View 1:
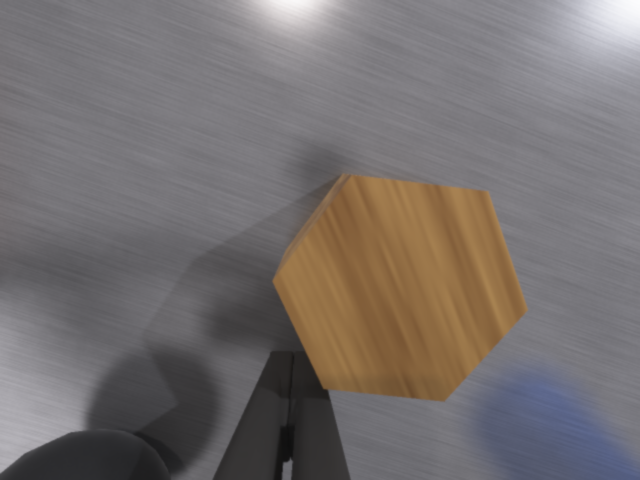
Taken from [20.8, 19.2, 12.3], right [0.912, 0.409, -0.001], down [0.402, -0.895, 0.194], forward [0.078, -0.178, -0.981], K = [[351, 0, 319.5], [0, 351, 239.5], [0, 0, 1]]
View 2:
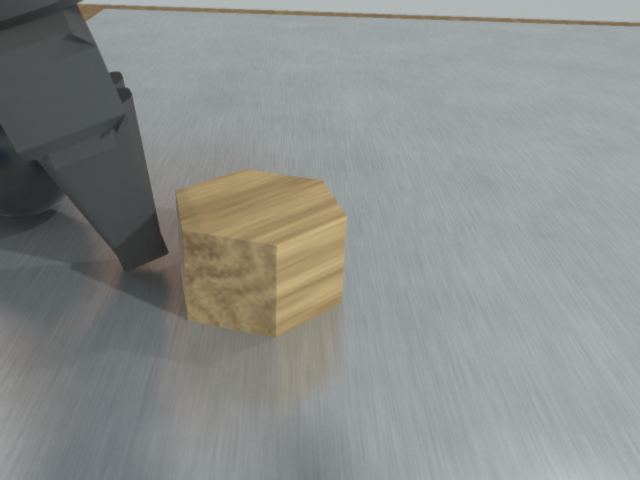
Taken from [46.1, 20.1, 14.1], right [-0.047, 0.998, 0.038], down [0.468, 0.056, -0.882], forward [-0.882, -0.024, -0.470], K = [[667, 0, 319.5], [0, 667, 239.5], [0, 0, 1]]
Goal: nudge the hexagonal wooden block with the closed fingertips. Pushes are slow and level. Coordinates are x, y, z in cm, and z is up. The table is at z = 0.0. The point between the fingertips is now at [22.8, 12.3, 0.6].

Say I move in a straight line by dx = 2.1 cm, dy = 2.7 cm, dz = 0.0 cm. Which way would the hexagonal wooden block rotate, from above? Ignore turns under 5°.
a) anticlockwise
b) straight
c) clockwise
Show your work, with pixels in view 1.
The push goes from [294, 368] to [379, 328].
In view 1, it goes mostly right.
The center of mass is at [387, 274]. Projected to the push's height, it's at [381, 264].
The push's line passes below the center of mass.
Pushing right, below the center of mass, turns it counterclockwise.
Answer: a

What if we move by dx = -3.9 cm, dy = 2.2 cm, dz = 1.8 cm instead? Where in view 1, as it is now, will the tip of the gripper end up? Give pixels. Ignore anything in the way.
[197, 291]
